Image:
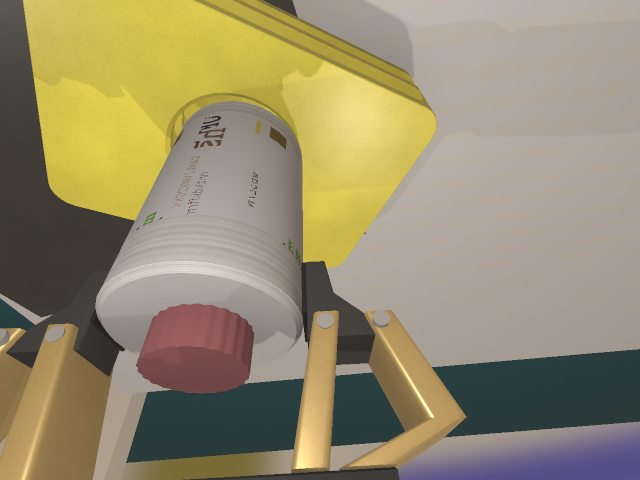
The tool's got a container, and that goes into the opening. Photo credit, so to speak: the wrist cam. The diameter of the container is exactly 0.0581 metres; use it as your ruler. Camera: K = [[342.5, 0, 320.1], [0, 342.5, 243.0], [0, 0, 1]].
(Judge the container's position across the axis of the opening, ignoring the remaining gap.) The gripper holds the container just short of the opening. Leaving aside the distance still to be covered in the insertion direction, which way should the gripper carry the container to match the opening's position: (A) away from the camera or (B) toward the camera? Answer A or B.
A

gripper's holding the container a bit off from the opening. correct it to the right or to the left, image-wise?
to the left
